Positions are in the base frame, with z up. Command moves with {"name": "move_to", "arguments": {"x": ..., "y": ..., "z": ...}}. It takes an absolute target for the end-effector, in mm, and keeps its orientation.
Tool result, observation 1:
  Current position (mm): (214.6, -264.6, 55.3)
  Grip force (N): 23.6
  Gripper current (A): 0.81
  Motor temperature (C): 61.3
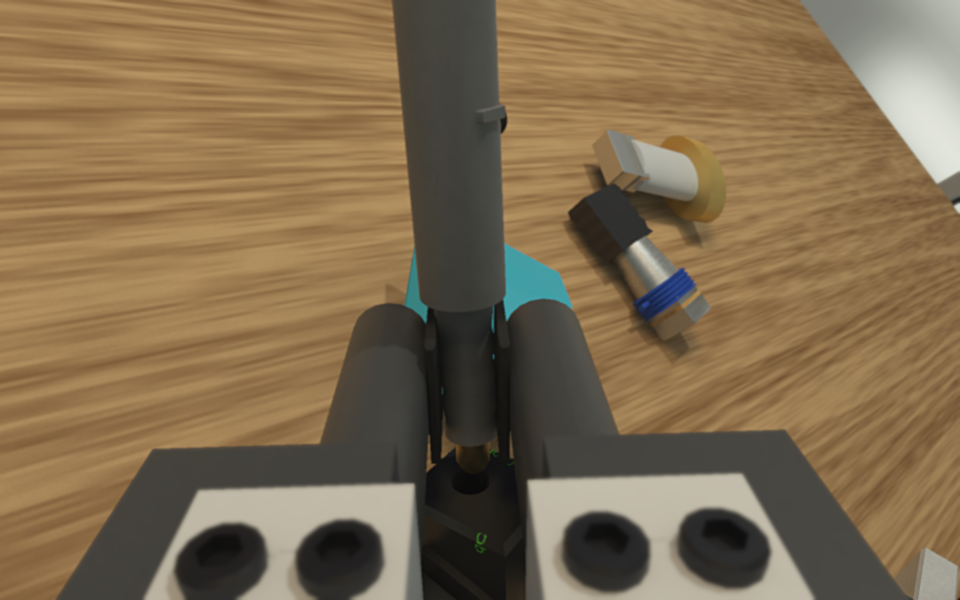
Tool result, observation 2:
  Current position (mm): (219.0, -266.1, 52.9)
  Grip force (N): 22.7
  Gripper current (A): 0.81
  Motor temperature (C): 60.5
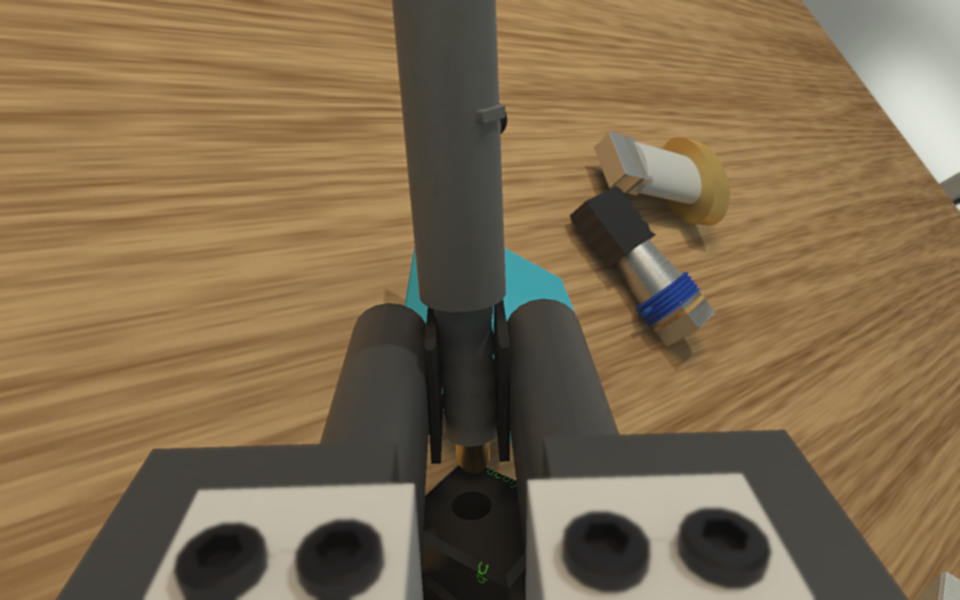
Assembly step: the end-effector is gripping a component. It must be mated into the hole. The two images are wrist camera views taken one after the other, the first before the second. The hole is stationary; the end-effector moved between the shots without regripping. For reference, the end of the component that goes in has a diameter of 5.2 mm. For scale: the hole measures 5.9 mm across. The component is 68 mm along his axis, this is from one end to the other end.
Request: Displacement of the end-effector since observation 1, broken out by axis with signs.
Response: (4.4, -1.5, -2.4)

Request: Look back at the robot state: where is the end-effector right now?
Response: (219.0, -266.1, 52.9)

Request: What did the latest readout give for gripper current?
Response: 0.81 A
